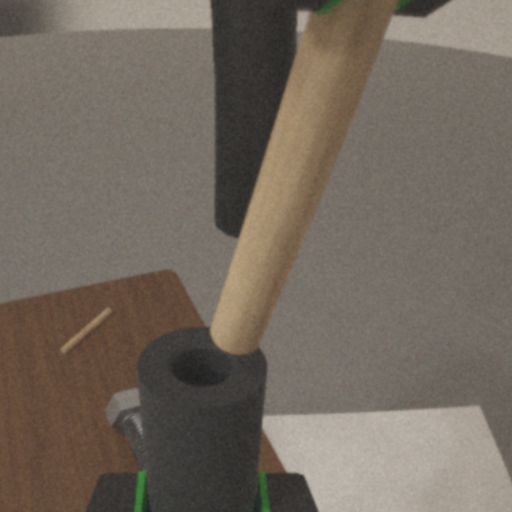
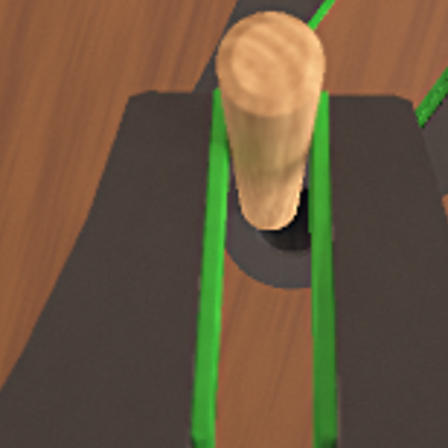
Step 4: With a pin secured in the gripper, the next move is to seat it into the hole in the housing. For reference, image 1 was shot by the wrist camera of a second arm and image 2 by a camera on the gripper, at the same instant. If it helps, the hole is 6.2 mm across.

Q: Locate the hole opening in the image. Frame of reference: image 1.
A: [202, 363]
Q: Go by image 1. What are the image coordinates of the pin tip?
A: [234, 338]
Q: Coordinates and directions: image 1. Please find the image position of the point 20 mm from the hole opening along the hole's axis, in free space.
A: [202, 169]
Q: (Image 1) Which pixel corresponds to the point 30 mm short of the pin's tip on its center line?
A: [342, 38]
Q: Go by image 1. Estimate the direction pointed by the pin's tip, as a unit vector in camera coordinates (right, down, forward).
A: [-0.19, 0.65, 0.74]
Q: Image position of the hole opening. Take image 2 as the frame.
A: [292, 220]
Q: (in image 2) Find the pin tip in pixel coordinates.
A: [269, 203]
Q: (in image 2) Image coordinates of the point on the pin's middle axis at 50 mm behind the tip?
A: [270, 79]
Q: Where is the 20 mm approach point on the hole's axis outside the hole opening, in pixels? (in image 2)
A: [296, 281]
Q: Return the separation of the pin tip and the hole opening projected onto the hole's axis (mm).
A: 4 mm
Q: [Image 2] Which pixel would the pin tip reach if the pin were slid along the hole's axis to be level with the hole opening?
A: [269, 195]
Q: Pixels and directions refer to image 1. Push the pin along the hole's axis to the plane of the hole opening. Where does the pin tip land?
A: [233, 368]
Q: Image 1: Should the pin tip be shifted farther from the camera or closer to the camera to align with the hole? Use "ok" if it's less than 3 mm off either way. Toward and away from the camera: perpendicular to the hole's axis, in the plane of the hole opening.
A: ok
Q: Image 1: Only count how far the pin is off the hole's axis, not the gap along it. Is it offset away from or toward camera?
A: Toward
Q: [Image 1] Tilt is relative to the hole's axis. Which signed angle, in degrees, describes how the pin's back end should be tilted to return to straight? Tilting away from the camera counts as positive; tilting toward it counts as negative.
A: +16°
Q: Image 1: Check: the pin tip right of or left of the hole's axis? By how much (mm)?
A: Right, 3 mm
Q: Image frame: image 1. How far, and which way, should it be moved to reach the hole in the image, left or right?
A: 3 mm left
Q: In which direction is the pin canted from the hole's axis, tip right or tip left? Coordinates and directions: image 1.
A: Left
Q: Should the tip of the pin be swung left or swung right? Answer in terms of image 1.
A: It should be swung right.
